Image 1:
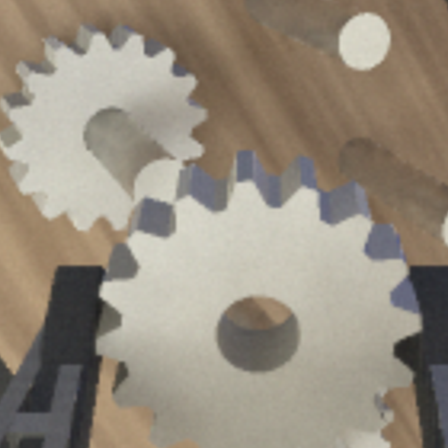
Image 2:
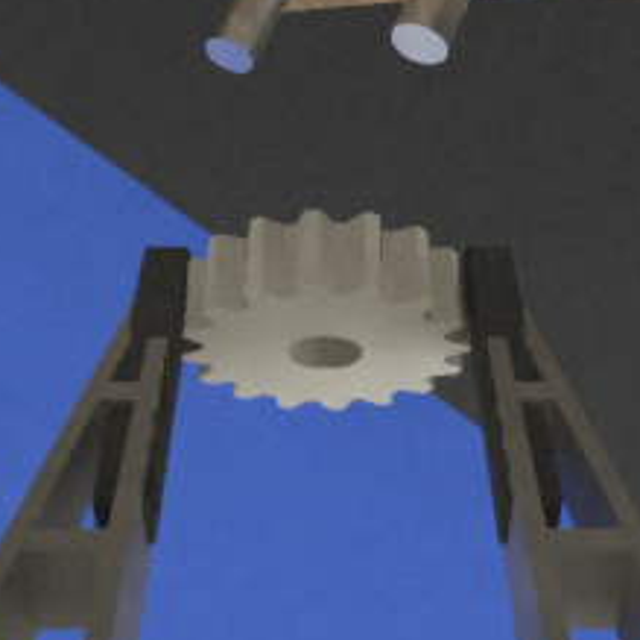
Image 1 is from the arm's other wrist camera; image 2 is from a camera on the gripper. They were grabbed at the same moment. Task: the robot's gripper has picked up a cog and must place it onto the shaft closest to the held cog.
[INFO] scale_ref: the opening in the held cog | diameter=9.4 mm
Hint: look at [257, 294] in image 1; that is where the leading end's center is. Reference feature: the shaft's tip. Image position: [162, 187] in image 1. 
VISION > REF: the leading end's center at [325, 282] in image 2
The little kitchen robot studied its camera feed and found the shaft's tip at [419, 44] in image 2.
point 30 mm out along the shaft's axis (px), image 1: [232, 260]
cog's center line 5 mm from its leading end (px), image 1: [258, 314]
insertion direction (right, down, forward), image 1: [-0.37, -0.16, 0.91]
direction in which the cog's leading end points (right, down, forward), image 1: [0.00, -0.22, 0.98]
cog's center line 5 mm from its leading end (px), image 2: [325, 318]
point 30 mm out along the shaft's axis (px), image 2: [349, 207]
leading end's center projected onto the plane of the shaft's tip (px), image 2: [425, 47]
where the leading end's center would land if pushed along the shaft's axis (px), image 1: [156, 187]
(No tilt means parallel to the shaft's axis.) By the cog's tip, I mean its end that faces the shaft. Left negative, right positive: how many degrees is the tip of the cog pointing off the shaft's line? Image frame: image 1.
22°
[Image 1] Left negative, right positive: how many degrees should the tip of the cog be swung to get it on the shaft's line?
-22°
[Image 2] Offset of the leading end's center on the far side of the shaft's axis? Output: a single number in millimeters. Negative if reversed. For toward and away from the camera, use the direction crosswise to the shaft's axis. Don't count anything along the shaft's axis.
0.0
